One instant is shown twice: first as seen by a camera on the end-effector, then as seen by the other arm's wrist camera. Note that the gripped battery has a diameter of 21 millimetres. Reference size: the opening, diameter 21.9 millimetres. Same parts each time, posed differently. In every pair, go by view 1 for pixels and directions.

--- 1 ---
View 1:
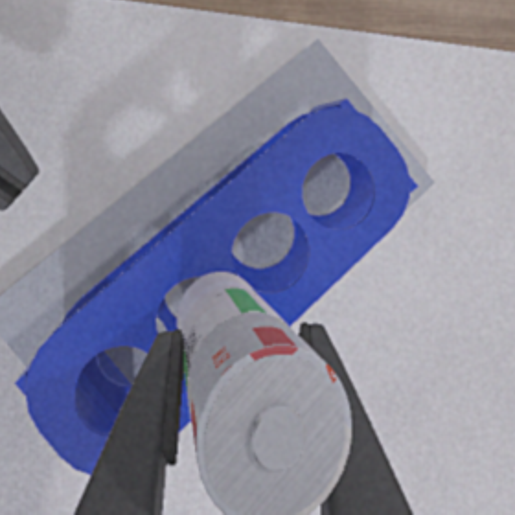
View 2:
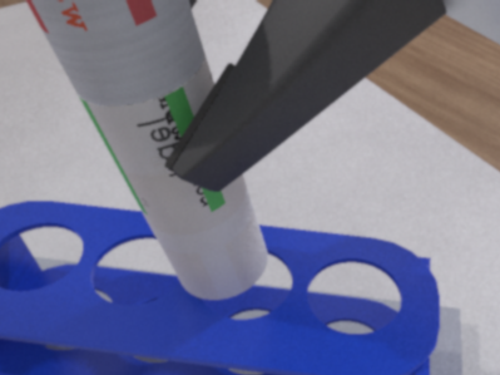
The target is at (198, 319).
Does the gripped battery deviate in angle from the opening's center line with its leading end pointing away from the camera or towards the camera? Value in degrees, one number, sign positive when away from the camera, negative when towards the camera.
7
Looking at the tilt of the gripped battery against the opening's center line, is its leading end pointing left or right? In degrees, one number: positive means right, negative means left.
-5

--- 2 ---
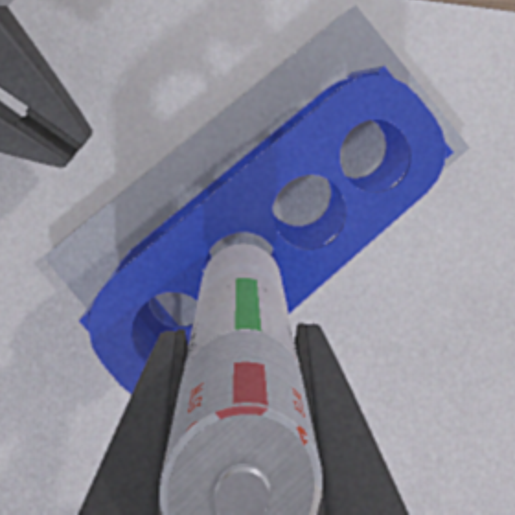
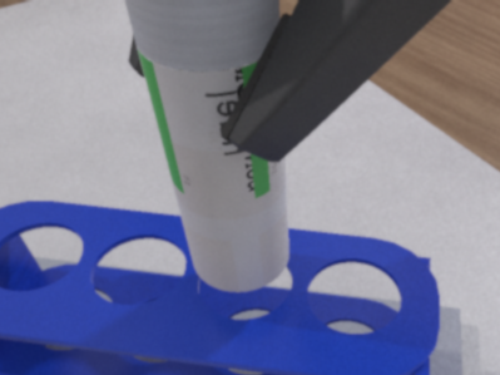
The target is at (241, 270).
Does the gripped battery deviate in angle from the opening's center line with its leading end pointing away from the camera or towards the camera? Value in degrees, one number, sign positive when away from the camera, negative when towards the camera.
0
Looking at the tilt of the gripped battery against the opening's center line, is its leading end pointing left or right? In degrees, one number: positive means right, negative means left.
0

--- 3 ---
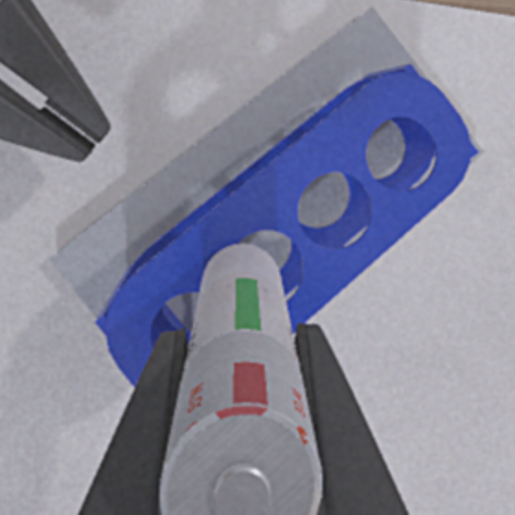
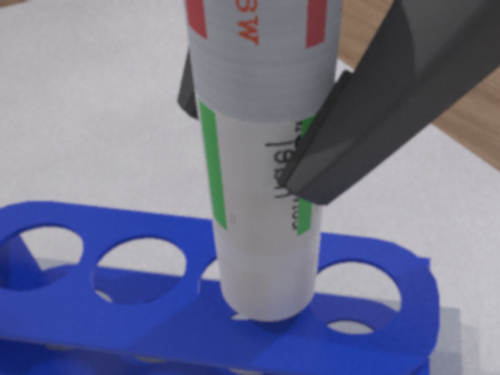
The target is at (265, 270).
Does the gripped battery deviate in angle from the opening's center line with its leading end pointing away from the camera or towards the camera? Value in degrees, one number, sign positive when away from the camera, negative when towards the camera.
-1
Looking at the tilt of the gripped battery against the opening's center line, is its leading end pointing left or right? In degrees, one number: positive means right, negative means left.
2

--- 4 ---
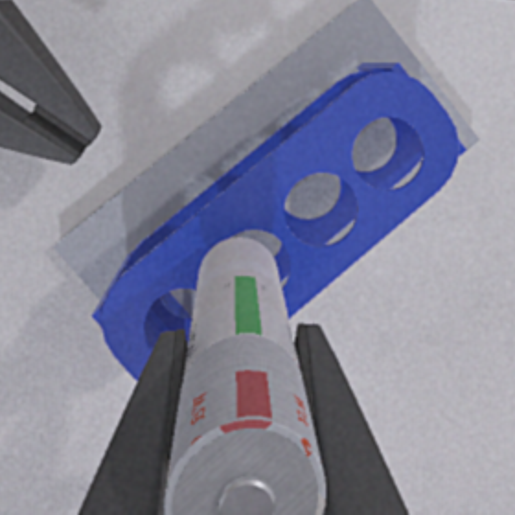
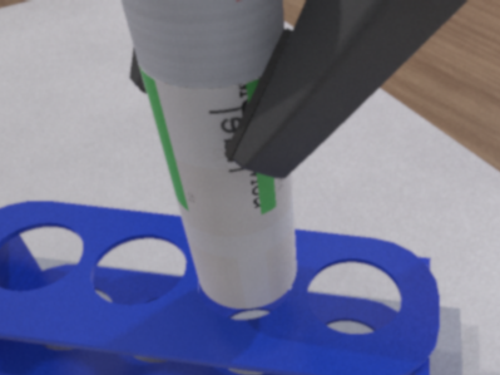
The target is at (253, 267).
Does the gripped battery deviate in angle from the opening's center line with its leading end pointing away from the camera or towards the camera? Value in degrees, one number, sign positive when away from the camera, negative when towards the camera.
0
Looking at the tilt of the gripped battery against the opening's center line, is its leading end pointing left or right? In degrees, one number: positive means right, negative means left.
-1

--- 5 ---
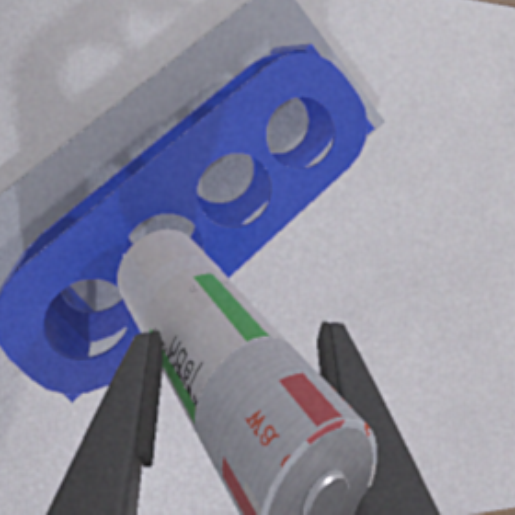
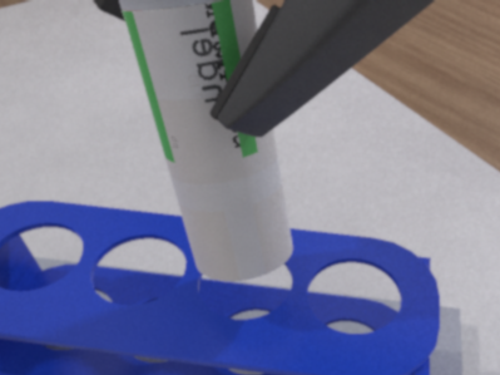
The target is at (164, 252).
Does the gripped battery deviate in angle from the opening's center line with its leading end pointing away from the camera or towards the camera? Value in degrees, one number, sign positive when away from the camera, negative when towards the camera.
-8
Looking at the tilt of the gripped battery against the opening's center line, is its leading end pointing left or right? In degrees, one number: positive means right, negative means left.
-17

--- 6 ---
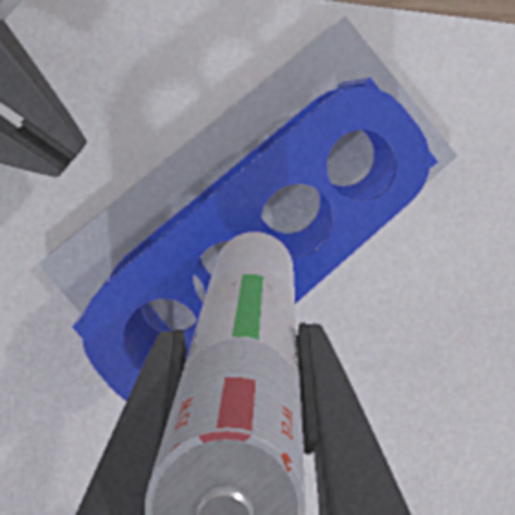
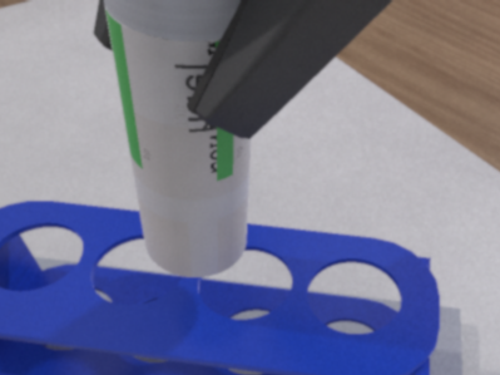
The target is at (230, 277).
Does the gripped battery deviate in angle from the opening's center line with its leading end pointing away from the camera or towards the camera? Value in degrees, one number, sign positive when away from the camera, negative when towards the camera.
-5
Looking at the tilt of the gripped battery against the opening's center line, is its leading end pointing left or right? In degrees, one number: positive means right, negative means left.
5
